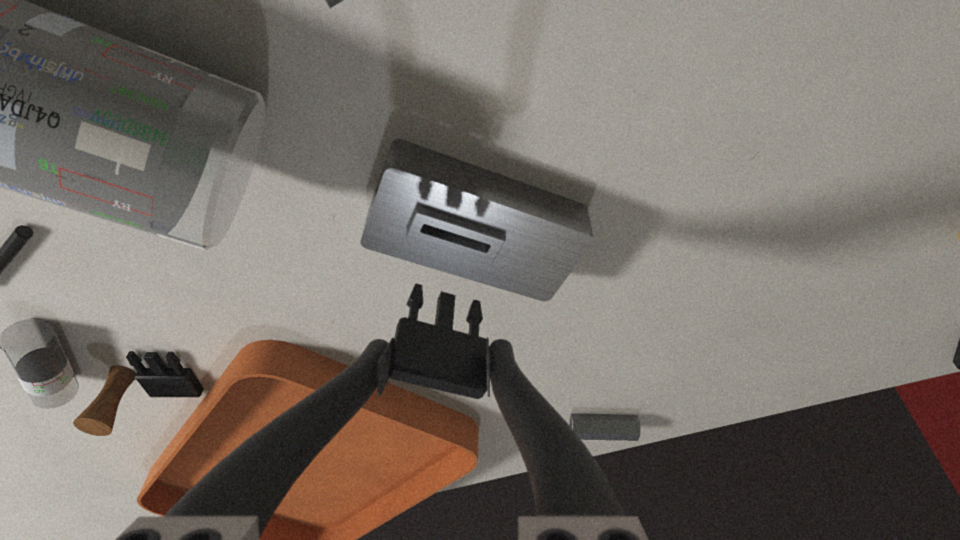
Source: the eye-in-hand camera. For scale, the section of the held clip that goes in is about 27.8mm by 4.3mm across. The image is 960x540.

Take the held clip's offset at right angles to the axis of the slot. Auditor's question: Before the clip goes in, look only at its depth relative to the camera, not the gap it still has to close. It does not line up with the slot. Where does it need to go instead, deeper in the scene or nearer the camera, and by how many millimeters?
Nearer the camera, 5 mm
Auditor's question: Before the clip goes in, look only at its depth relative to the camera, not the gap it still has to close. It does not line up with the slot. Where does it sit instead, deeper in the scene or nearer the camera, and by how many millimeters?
Deeper in the scene, 5 mm
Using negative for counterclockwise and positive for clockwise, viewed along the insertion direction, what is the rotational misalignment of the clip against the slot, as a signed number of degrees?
-2°
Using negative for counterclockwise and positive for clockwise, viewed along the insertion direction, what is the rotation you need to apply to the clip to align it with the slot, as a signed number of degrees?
+2°
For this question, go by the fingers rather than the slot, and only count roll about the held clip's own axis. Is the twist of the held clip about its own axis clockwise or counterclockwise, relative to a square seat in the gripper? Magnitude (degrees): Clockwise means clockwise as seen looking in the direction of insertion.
Clockwise, 21°
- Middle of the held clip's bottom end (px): (446, 295)
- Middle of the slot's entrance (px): (455, 238)
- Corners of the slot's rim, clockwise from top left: (423, 223), (491, 245), (486, 253), (419, 232)
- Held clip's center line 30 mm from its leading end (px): (440, 362)
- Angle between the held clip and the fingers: 36°
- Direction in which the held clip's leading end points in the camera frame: [0.03, -0.69, 0.72]
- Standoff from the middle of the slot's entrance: 26 mm
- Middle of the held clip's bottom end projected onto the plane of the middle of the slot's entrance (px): (450, 247)
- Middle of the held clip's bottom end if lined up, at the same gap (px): (452, 287)
